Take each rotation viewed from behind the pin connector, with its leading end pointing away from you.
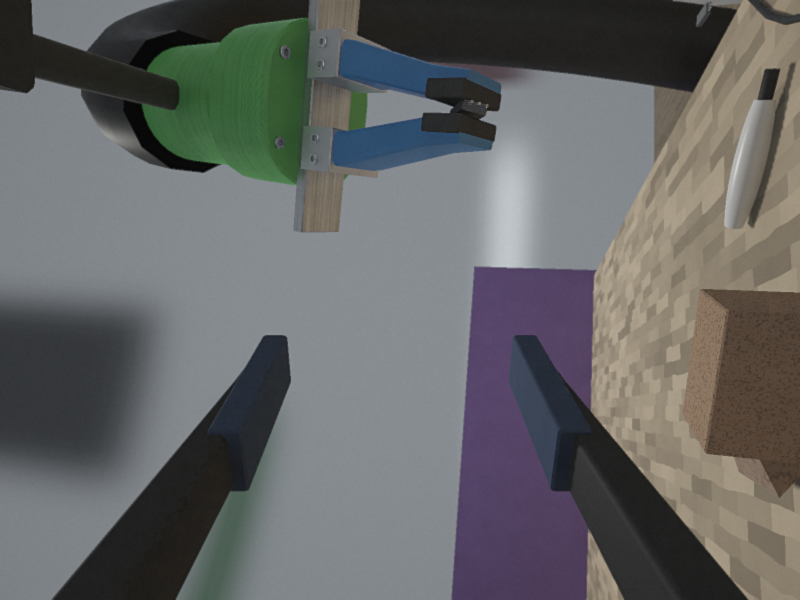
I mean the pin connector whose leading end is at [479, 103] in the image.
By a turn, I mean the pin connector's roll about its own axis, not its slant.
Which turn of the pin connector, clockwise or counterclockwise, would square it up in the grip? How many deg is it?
Clockwise, 6.6°
